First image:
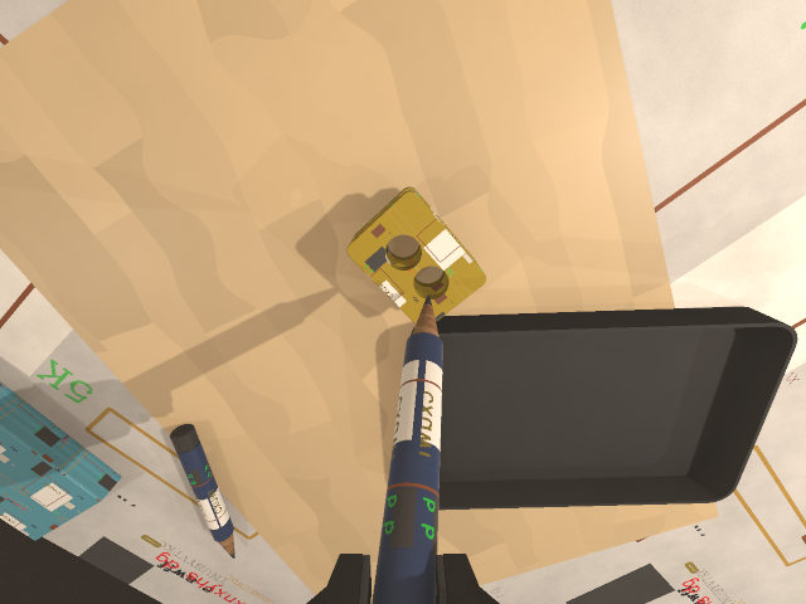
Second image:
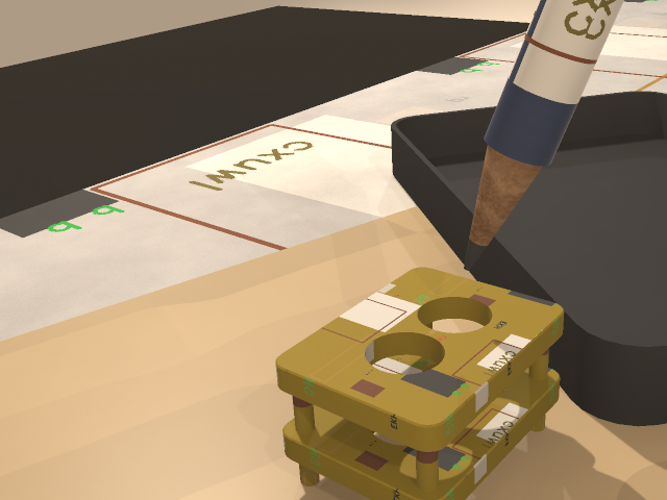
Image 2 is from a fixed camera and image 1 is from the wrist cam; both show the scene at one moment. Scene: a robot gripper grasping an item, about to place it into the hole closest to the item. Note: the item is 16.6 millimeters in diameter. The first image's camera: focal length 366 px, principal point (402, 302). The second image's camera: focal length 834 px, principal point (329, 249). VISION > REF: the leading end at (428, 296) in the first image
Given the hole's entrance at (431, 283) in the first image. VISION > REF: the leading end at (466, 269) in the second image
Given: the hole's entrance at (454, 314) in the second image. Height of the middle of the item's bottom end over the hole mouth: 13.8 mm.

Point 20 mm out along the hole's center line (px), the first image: (434, 296)

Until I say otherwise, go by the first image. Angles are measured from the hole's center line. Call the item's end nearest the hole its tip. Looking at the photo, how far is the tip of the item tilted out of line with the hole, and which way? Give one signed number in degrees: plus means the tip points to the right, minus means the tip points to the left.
10°

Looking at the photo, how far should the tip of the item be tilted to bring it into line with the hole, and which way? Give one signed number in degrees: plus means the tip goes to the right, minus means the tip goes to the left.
-10°
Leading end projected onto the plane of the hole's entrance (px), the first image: (426, 287)
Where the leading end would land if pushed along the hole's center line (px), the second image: (466, 317)
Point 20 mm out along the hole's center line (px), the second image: (454, 244)
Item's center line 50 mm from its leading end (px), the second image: (546, 82)

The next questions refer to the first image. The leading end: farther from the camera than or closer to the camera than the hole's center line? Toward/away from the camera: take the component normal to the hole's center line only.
Farther

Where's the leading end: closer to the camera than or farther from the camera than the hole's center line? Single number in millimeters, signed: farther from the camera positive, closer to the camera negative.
2.0

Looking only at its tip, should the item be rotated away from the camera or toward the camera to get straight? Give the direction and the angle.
Away from the camera, 18°

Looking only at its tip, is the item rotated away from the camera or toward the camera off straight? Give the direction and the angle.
Toward the camera, 18°

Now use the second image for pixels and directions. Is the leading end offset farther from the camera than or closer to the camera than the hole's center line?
Closer

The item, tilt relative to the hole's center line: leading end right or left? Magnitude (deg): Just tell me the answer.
Left, 20°

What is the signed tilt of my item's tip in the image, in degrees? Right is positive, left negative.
-20°
